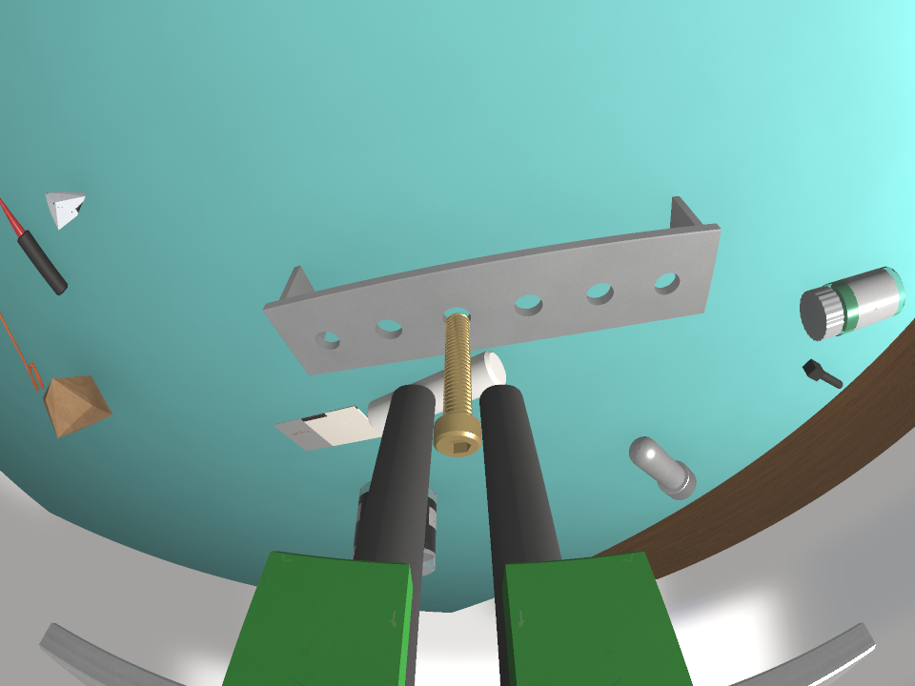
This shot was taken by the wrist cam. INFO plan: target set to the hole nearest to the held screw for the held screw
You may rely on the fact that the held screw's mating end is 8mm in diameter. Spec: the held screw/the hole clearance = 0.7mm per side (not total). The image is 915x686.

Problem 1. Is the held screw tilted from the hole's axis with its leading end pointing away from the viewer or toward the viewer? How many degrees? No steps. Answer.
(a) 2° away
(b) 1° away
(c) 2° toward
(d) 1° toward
a
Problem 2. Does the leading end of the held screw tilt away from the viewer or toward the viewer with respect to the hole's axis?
Away
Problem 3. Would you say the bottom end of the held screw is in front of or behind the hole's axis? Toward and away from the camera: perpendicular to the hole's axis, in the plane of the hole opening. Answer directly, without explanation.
Behind
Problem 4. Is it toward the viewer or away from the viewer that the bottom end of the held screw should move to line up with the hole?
Toward
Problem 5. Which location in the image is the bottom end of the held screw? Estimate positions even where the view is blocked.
(457, 321)
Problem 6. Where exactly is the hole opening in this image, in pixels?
(456, 317)
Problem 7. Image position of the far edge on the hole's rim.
(456, 327)
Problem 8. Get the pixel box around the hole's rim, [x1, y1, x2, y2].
[442, 307, 470, 327]
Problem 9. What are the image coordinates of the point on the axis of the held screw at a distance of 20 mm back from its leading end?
(457, 366)
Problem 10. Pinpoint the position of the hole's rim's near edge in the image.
(456, 307)
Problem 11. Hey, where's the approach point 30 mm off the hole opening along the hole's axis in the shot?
(456, 391)
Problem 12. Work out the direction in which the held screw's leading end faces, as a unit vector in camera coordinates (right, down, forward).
[0.00, -0.70, 0.71]
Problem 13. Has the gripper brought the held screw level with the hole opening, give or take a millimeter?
Yes
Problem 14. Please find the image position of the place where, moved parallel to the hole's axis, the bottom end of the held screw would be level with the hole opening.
(457, 320)
